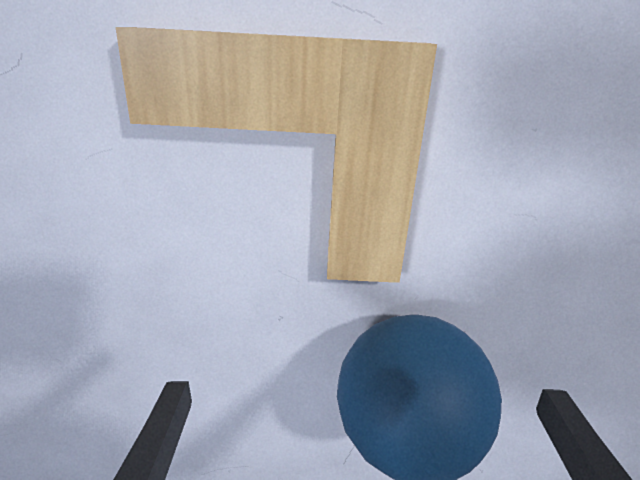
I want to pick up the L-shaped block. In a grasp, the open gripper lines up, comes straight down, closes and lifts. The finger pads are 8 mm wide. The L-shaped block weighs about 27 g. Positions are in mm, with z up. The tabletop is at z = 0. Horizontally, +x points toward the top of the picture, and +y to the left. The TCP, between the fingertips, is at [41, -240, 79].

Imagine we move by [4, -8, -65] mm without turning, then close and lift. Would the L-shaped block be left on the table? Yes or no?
Yes

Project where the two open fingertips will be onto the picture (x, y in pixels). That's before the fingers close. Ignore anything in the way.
[262, 245] and [482, 249]

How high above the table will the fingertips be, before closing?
14 mm
